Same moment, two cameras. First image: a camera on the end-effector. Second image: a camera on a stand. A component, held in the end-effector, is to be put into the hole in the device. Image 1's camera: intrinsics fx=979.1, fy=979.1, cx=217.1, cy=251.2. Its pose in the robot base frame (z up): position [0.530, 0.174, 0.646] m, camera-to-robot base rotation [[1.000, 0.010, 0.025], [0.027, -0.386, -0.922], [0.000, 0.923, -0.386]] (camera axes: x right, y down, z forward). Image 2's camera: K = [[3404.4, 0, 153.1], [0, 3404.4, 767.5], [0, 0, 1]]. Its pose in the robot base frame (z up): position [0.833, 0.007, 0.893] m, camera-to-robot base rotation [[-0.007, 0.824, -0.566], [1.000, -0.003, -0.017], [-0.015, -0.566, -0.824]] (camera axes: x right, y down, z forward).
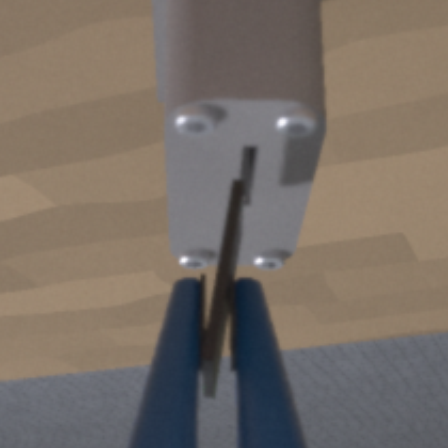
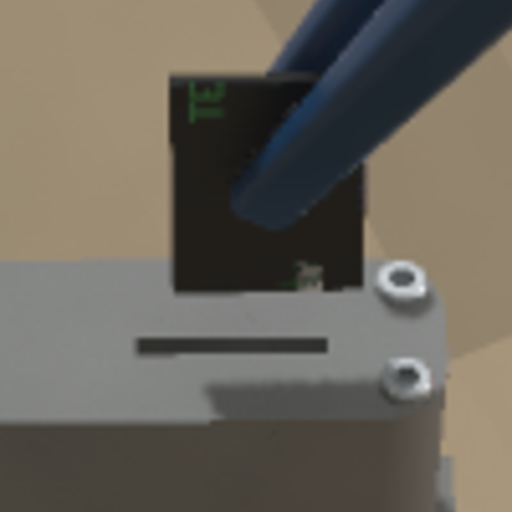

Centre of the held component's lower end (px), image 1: (237, 209)
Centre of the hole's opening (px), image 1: (247, 177)
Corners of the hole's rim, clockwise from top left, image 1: (243, 145), (258, 145), (250, 206), (236, 205)
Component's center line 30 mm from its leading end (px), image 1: (210, 368)
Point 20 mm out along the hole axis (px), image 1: (248, 277)
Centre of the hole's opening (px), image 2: (232, 346)
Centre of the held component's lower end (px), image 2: (267, 288)
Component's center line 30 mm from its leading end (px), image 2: (268, 90)
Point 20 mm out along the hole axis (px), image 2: (232, 238)
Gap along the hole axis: 0.86 cm
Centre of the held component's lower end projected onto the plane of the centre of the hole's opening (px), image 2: (266, 333)
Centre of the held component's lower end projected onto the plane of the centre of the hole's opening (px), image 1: (237, 166)
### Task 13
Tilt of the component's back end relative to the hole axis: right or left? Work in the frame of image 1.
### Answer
Left
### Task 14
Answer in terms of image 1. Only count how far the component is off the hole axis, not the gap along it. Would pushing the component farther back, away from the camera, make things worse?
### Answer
No
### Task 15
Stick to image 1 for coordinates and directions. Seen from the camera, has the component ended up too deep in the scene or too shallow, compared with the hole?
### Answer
Too shallow
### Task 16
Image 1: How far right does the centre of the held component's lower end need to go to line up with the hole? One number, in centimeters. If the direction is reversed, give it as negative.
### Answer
+0.18
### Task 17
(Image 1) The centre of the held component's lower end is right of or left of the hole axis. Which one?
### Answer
Left
